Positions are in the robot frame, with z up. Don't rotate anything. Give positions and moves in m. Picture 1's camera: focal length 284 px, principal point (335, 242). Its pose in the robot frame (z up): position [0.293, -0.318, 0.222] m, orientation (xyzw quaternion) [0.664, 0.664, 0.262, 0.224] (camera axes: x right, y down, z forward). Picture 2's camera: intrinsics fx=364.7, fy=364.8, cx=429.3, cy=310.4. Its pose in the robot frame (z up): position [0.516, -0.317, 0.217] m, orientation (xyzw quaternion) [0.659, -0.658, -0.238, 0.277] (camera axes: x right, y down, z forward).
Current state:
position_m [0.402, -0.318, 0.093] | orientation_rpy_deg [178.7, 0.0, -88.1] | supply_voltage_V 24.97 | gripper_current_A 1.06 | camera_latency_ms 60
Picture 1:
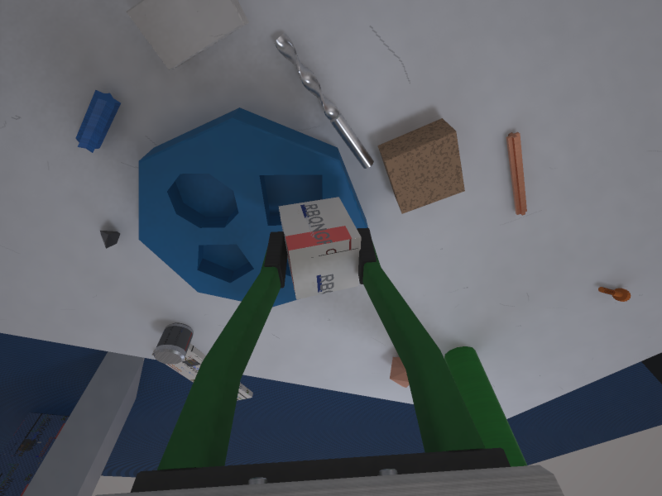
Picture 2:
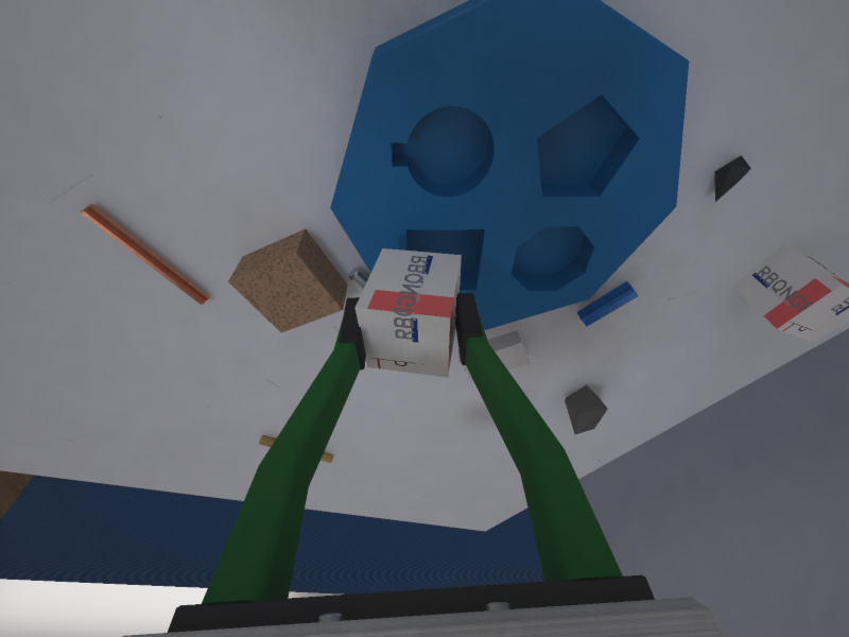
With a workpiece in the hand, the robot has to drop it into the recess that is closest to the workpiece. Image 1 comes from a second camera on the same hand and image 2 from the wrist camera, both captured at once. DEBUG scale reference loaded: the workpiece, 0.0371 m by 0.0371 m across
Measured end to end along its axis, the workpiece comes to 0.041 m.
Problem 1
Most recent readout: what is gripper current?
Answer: 1.06 A
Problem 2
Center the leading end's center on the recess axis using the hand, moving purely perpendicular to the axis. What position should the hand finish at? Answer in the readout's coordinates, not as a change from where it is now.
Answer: [0.398, -0.331, 0.093]
